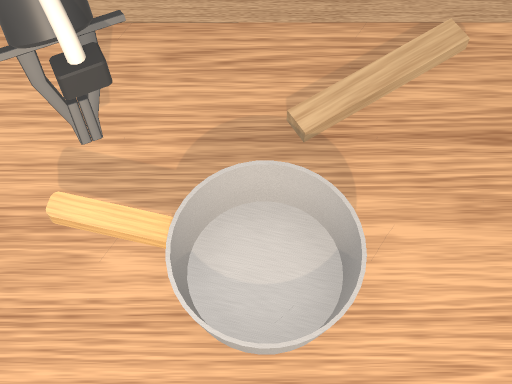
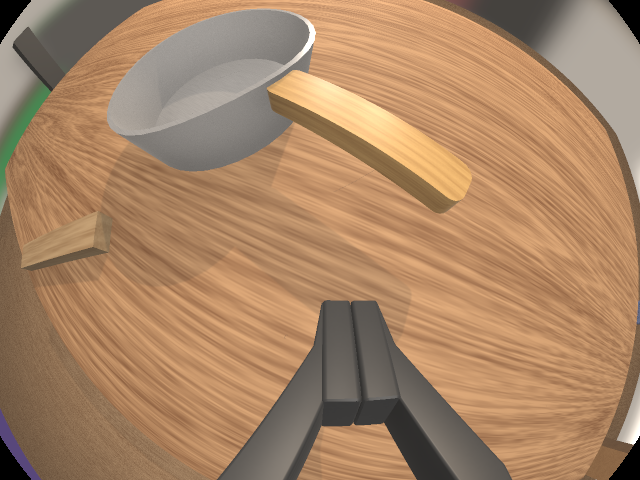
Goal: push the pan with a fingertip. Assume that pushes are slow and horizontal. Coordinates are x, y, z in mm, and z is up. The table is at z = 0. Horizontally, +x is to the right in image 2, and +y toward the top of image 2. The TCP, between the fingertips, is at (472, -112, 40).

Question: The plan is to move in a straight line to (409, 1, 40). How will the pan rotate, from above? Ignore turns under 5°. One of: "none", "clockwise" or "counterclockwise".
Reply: none

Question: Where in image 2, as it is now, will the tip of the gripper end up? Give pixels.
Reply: (226, 96)

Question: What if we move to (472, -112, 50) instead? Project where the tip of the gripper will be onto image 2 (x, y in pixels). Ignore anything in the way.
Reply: (352, 322)

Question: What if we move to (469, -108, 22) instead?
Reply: (336, 308)

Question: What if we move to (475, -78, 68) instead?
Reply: (368, 195)
